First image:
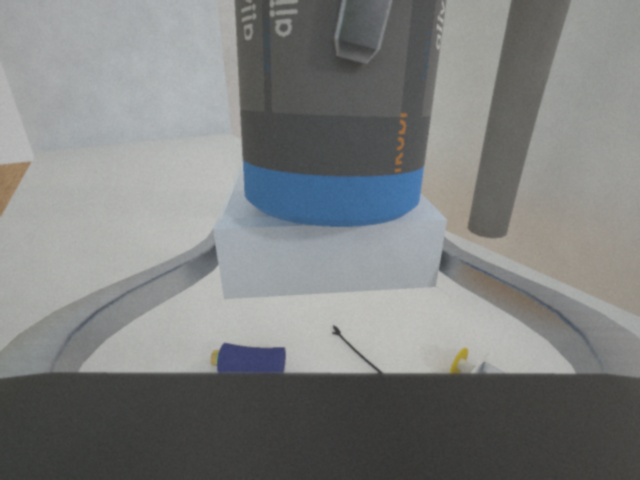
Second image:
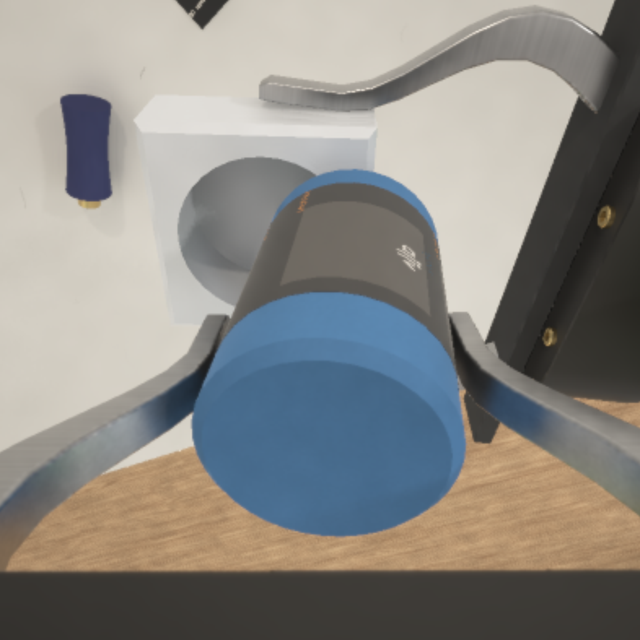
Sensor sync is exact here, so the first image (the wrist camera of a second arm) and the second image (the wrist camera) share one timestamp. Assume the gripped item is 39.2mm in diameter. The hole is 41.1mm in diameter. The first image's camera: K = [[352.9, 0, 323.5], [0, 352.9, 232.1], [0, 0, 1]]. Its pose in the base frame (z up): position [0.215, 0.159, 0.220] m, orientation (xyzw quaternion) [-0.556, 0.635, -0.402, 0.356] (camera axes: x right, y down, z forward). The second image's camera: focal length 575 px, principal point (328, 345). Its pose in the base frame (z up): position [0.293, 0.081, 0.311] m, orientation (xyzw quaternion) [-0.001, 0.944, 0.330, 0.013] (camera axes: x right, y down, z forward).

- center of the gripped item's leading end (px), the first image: (331, 200)
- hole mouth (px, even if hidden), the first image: (322, 183)
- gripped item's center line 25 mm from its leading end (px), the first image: (336, 83)
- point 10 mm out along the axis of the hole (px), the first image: (322, 147)
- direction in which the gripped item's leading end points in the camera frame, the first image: [-0.03, 0.93, 0.36]
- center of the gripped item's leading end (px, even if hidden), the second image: (352, 249)
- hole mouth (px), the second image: (265, 242)
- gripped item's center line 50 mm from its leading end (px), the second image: (334, 387)
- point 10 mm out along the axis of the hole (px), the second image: (261, 264)
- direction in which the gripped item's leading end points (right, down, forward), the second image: [0.09, -0.59, 0.81]
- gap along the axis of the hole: 0.0024 m
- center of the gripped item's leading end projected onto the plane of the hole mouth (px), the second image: (352, 244)
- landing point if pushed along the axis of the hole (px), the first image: (331, 210)
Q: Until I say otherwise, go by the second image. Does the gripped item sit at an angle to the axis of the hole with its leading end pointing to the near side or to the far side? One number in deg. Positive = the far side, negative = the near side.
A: 2
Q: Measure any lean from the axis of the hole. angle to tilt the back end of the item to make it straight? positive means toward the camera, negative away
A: -2°
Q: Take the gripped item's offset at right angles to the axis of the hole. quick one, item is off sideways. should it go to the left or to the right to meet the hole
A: to the left
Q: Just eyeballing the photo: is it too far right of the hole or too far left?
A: It's too far right.
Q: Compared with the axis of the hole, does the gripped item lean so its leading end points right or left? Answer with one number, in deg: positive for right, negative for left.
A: 5
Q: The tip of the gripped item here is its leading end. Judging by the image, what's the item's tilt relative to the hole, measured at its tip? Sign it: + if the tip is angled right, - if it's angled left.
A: 5°
